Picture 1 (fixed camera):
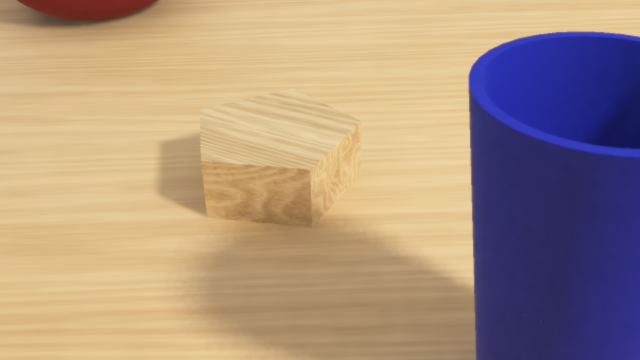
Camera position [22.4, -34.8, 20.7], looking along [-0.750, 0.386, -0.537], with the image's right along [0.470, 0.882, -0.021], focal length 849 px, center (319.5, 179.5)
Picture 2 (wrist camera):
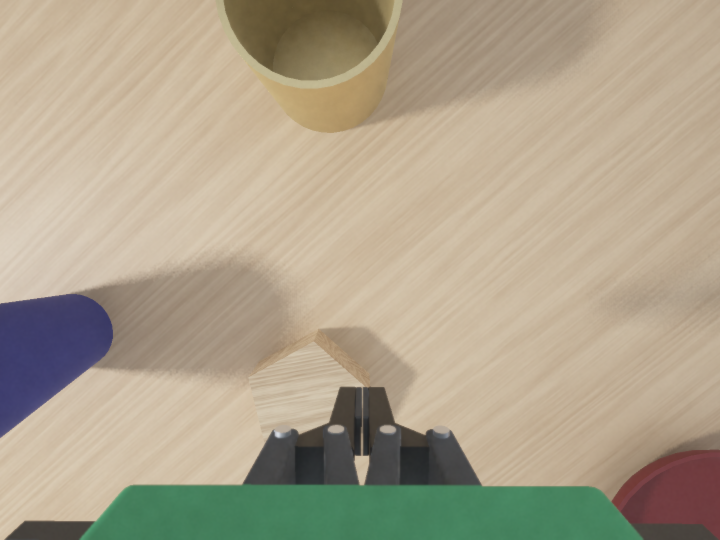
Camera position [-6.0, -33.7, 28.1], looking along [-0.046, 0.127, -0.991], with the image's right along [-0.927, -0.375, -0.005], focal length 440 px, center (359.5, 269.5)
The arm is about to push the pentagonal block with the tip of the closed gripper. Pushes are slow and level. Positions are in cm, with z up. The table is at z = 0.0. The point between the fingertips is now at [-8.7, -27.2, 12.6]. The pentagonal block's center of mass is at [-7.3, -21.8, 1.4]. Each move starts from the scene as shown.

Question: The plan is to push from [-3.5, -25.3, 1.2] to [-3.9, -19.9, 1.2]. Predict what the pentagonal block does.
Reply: It slides, and turns counterclockwise by about 30° (seen from above).

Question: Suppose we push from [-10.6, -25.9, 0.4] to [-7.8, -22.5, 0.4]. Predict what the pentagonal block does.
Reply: It slides along with almost no turn.

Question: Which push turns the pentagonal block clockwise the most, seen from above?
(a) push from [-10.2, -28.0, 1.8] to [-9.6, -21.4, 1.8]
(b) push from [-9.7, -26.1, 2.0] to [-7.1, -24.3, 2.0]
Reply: (a)

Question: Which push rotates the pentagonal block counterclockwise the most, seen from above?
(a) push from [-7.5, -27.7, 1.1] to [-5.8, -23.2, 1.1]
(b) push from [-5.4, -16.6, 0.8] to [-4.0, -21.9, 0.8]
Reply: (a)

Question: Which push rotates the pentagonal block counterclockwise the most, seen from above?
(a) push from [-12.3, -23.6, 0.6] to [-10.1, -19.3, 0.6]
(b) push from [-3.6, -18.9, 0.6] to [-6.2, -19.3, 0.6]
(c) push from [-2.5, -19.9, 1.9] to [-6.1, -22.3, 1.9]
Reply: (b)

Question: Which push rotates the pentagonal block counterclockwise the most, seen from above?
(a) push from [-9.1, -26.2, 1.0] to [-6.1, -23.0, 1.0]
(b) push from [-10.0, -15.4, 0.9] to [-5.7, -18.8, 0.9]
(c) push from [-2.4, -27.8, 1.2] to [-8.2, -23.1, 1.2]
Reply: (a)
